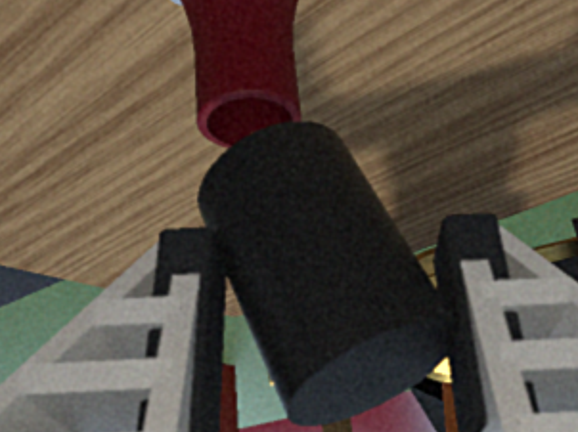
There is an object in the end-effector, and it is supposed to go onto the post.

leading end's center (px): (273, 180)
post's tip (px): (249, 123)
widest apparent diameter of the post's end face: 105 px
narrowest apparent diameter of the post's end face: 60 px
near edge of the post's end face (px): (246, 91)
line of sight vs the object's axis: 53°
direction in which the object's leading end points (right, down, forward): [-0.41, -0.75, 0.52]
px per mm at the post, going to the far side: 4.3
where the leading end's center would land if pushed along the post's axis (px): (266, 100)

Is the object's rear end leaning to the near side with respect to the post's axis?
yes

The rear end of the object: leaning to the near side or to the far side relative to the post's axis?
near side

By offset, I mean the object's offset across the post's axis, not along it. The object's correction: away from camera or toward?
Away from the camera.

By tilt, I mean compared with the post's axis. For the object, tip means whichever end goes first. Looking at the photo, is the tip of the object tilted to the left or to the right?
To the left.

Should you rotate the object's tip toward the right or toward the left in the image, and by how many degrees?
Toward the right, 18°
